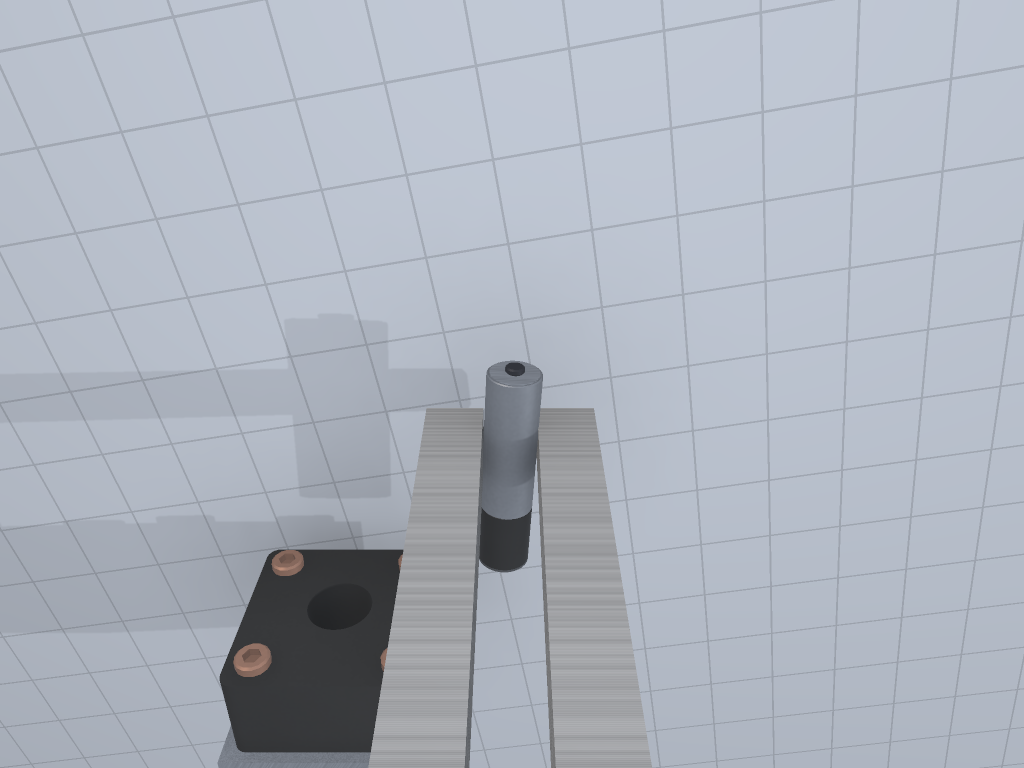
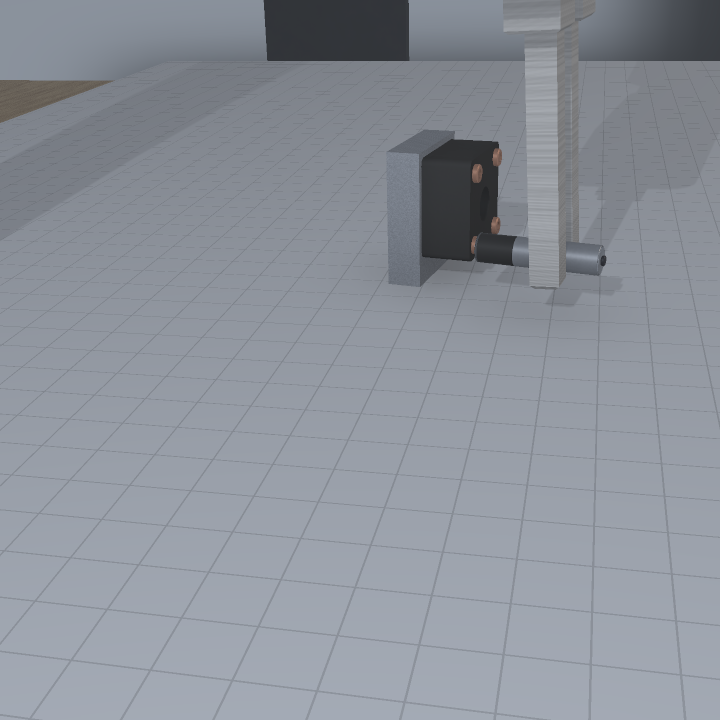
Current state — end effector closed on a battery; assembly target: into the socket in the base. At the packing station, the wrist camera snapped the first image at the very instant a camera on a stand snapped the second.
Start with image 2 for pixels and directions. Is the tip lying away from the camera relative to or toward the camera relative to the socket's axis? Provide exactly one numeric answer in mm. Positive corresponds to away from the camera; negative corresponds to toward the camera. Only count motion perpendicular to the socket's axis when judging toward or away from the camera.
-30.7

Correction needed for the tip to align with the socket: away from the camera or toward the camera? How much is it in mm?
away, 30.7 mm

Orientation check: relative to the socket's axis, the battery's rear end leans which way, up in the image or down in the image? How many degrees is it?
down, 1°

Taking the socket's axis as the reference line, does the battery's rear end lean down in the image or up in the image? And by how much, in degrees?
down, 1°

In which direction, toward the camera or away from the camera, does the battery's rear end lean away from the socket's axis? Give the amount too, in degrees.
toward, 3°

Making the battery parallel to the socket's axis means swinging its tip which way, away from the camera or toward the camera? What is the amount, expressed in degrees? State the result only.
toward, 3°
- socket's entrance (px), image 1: [339, 605]
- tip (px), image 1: [503, 556]
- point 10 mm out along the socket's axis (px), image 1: [334, 569]
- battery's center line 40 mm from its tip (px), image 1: [513, 391]
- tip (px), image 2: [478, 247]
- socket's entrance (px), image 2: [484, 204]
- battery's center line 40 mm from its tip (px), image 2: [589, 259]
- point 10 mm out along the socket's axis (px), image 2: [510, 205]
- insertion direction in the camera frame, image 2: [-0.93, -0.12, 0.35]
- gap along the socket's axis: 7.6 mm
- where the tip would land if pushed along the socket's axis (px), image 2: [458, 245]
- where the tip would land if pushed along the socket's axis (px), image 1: [503, 583]
